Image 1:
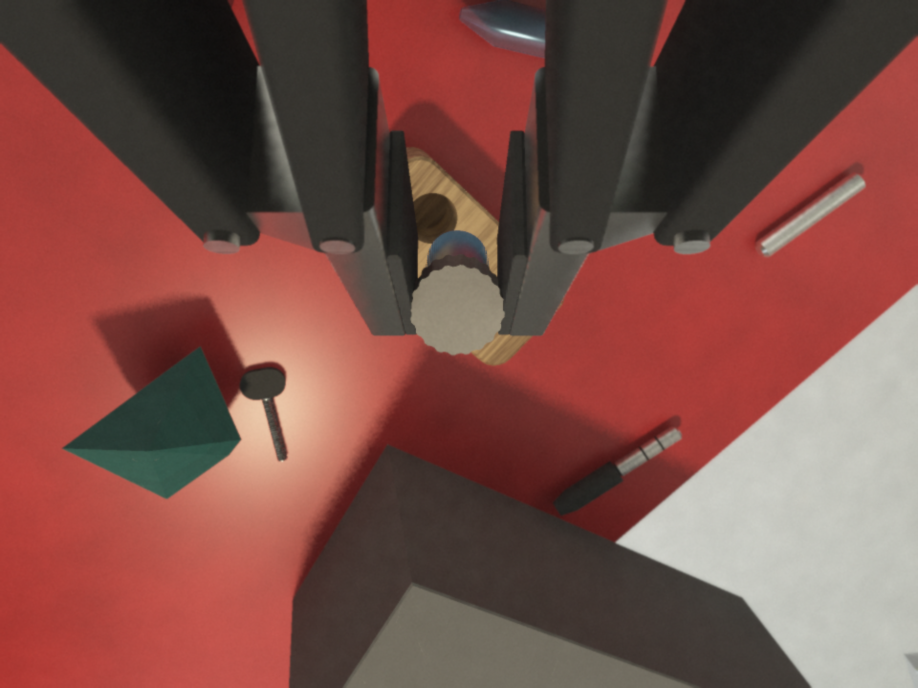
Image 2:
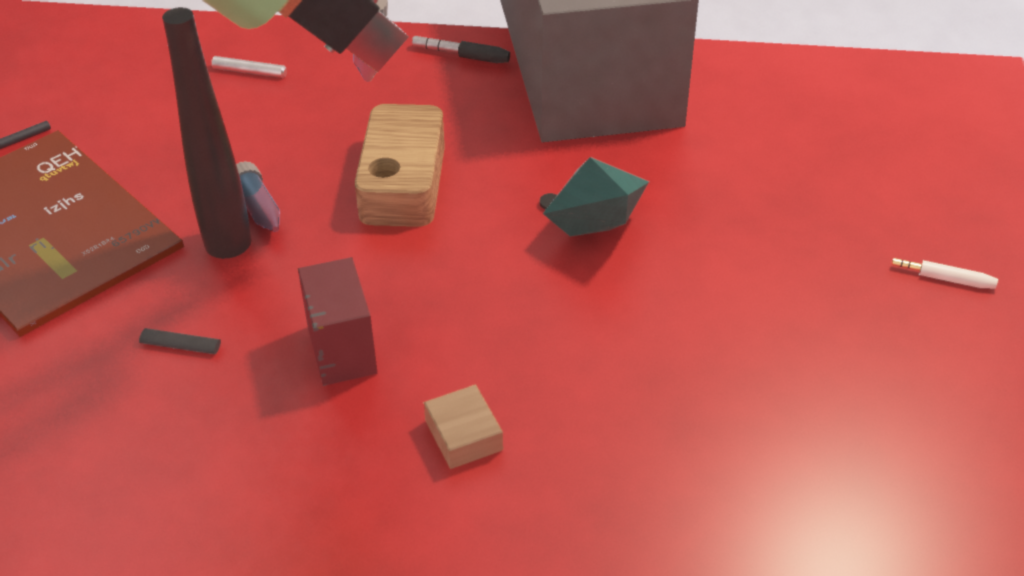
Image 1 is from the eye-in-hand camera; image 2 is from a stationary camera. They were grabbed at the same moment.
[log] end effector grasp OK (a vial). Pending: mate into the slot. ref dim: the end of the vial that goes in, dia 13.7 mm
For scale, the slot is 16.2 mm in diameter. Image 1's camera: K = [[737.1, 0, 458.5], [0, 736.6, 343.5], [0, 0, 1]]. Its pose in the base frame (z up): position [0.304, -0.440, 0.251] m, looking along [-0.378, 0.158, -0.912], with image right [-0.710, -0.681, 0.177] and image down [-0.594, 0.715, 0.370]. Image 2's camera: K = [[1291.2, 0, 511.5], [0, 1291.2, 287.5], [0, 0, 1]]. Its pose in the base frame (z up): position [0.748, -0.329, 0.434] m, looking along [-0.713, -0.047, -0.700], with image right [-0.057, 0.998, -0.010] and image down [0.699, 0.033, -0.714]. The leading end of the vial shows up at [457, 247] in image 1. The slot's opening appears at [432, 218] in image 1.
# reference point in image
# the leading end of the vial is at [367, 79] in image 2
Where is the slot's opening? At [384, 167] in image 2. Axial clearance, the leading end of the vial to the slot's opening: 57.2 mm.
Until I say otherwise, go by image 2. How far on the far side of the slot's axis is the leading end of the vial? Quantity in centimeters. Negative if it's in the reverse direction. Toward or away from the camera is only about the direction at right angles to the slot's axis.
-0.5
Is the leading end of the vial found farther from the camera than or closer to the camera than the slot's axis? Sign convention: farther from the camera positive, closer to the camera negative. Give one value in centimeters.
-0.5
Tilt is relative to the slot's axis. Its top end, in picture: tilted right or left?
right
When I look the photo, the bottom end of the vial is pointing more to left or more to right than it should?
left
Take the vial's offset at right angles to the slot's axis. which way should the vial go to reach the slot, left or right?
right
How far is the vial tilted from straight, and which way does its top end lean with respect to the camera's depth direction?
9 degrees, top end toward the camera
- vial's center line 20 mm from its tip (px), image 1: [457, 269]
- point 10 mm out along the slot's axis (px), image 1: [436, 225]
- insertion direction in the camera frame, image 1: [-0.18, -0.37, 0.91]
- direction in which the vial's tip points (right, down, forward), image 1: [0.00, -0.36, 0.93]
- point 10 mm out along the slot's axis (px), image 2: [382, 151]
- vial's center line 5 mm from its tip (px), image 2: [367, 71]
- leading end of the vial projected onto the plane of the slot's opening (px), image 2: [377, 174]
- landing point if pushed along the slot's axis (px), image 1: [425, 201]
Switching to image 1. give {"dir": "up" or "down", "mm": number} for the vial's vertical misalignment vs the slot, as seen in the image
{"dir": "up", "mm": 5}
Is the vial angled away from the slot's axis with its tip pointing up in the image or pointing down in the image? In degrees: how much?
1 deg down
